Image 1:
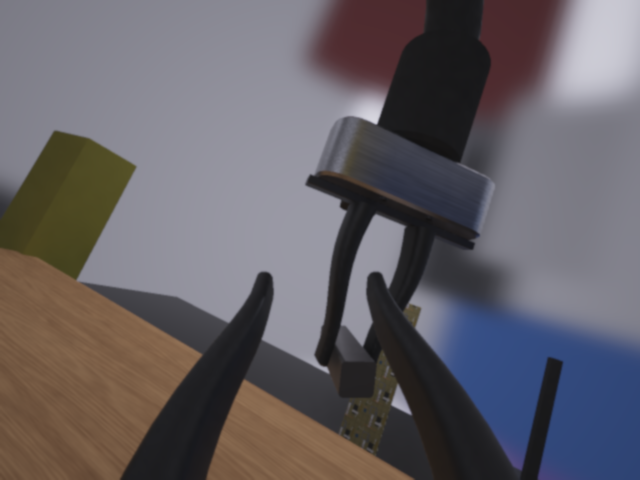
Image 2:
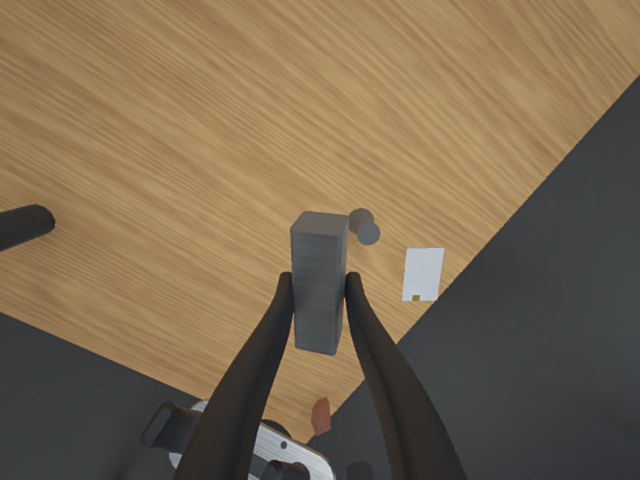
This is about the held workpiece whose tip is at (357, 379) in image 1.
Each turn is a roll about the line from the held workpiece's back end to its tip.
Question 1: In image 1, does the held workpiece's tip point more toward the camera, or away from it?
toward
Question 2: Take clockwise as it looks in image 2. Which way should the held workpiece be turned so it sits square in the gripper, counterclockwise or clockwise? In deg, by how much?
14° counterclockwise
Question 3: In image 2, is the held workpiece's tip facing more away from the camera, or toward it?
away
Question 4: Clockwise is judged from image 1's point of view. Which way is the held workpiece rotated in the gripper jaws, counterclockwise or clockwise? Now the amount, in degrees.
14° counterclockwise
